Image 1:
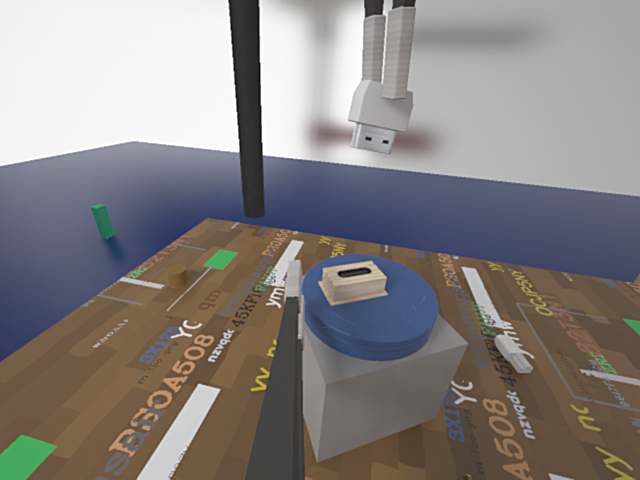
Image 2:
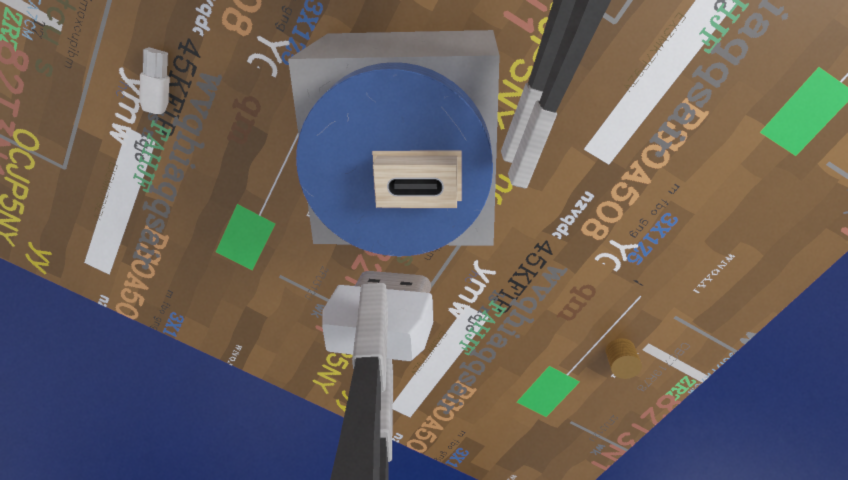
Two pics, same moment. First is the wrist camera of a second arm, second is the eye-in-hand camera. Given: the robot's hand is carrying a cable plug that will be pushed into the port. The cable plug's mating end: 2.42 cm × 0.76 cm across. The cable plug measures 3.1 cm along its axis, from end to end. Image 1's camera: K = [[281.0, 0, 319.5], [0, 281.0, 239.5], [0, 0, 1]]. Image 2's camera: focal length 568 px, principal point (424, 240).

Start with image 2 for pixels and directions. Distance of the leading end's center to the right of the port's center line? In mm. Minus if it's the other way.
0.5
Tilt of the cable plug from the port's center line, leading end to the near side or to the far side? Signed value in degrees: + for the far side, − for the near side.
-4
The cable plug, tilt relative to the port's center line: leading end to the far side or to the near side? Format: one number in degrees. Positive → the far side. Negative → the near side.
-4
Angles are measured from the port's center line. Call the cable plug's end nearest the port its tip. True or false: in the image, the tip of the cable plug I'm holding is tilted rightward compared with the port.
True
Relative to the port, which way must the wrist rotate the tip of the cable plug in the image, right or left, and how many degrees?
Left, 8 degrees
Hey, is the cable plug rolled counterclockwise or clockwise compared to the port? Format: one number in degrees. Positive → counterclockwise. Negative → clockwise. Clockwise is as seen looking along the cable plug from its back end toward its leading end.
1
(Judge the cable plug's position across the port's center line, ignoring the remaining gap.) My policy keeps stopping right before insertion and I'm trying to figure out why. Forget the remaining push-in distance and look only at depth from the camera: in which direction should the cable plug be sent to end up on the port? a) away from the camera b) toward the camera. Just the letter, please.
b
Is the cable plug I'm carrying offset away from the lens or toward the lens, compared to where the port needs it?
It's offset away from the lens.
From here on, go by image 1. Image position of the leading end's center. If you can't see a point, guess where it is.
(370, 150)
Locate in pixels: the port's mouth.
(354, 272)
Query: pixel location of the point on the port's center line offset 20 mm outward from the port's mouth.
(358, 246)
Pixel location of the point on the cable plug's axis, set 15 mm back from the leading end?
(378, 120)
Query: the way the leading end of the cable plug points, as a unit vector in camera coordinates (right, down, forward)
[-0.19, 0.90, 0.39]
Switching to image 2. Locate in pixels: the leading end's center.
(395, 282)
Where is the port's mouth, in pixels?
(415, 187)
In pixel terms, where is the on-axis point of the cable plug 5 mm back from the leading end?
(391, 290)
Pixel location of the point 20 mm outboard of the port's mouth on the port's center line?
(411, 205)
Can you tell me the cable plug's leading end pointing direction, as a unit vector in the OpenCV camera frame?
[0.22, -0.49, 0.84]
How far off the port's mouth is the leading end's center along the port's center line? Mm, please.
79.9 mm
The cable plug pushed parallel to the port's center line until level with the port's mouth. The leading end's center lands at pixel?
(416, 188)
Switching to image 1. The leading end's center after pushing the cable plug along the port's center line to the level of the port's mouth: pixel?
(353, 271)
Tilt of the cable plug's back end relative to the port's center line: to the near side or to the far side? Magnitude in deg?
6° to the far side
